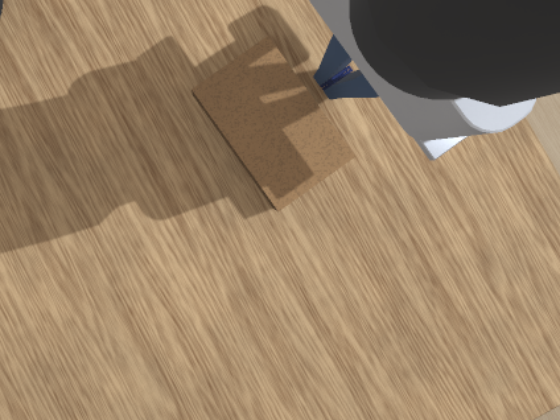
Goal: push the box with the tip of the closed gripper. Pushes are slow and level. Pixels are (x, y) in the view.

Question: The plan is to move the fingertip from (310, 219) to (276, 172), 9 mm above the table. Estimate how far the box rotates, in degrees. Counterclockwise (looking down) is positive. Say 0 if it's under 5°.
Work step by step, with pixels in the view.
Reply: In the view, it goes mostly up.
The center of mass is at (270, 124).
The push's line passes left of the center of mass.
Pushing up, left of the center of mass, turns it clockwise.
Answer: -6
